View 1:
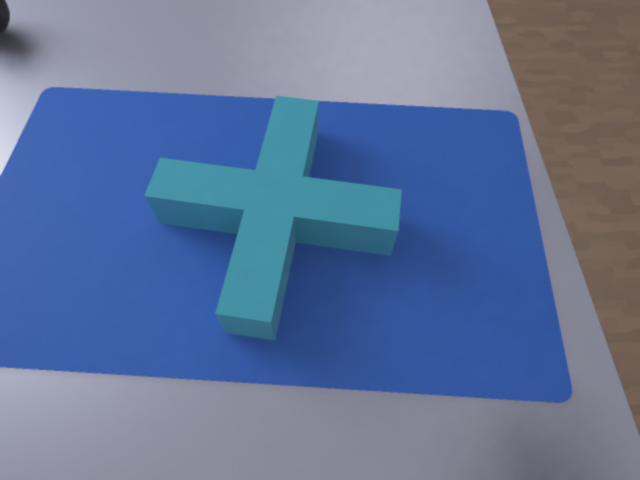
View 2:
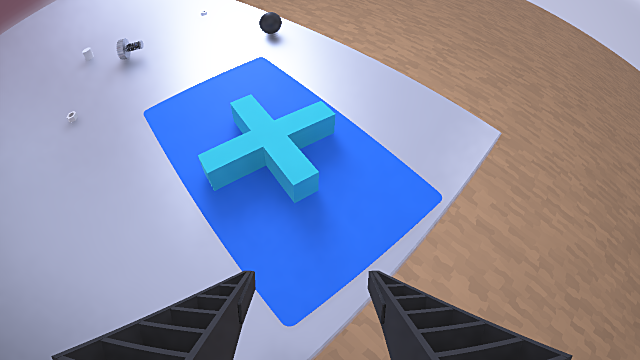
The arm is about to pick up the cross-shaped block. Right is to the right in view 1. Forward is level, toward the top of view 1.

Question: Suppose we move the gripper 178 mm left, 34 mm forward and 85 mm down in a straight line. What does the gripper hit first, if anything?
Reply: Nothing
